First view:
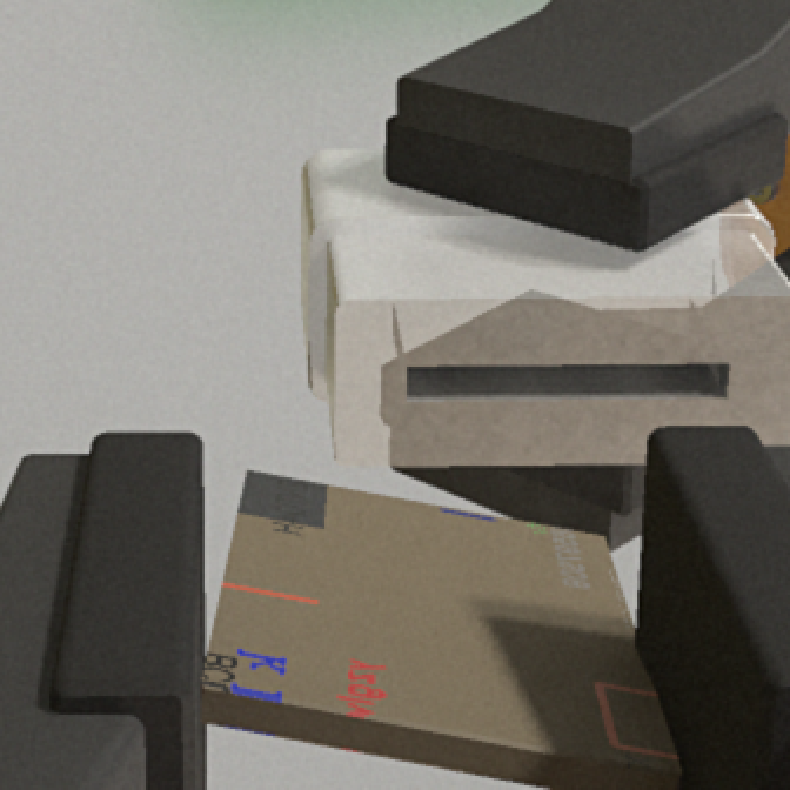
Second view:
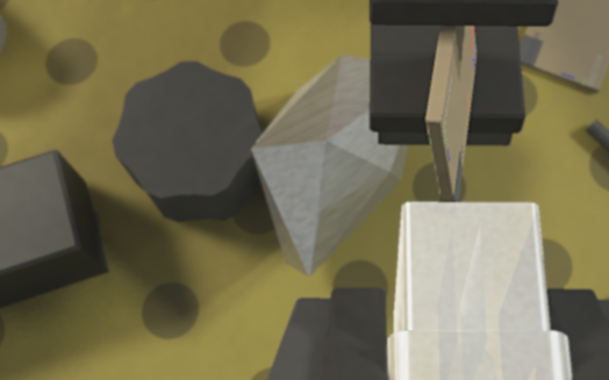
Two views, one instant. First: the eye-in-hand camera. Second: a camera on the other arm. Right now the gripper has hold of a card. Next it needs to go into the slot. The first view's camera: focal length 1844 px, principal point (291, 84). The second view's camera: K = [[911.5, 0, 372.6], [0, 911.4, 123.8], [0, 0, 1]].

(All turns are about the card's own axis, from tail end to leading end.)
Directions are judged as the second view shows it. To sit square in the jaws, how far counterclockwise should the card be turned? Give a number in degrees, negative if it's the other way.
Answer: -10
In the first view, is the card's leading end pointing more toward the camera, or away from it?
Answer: away
